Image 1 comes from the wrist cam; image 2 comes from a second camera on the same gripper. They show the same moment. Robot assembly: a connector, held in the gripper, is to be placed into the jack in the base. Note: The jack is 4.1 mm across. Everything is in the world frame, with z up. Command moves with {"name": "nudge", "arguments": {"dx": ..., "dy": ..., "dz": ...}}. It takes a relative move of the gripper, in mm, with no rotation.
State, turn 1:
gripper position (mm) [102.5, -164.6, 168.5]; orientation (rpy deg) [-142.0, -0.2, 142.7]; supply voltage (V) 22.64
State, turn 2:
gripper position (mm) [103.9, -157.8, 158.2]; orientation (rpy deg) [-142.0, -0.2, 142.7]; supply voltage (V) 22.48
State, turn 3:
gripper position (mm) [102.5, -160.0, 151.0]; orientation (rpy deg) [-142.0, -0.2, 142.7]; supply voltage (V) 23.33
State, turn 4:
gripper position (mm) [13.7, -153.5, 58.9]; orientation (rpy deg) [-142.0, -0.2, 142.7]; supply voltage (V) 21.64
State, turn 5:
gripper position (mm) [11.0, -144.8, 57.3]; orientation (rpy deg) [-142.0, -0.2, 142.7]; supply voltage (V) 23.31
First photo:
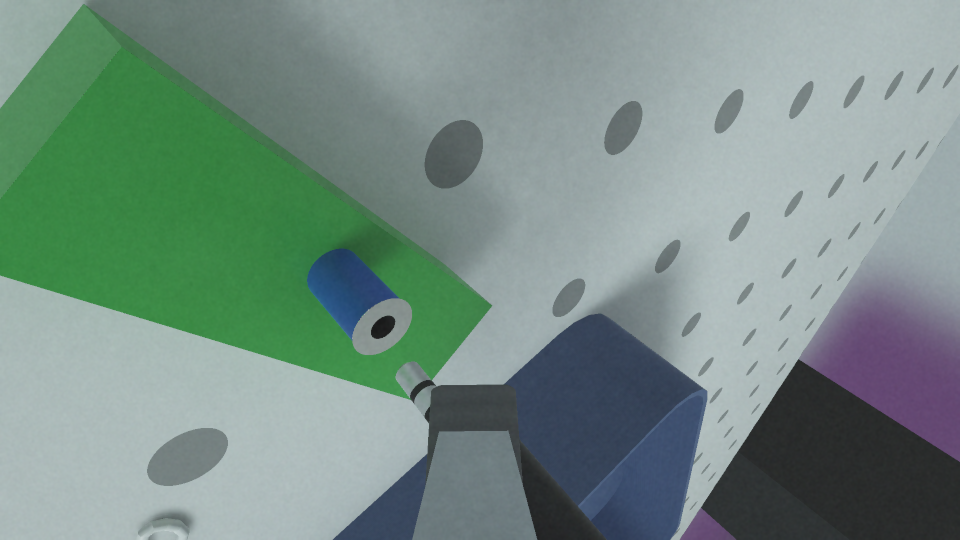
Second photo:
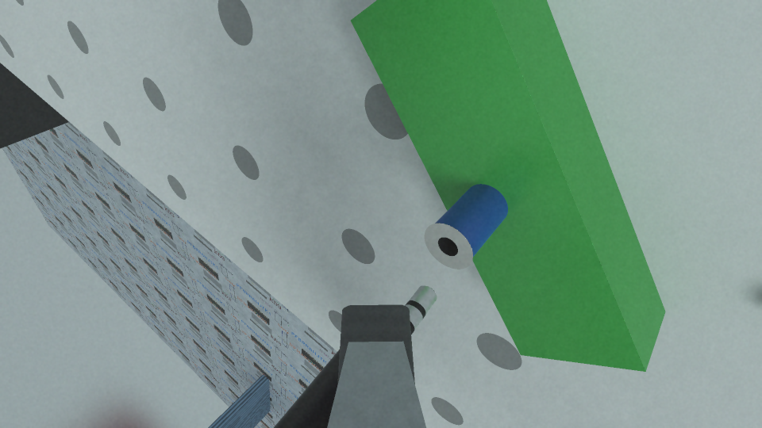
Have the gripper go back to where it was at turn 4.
{"name": "nudge", "arguments": {"dx": 2.7, "dy": -8.7, "dz": 1.6}}
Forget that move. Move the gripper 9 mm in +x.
{"name": "nudge", "arguments": {"dx": 9.0, "dy": 0.0, "dz": 0.0}}
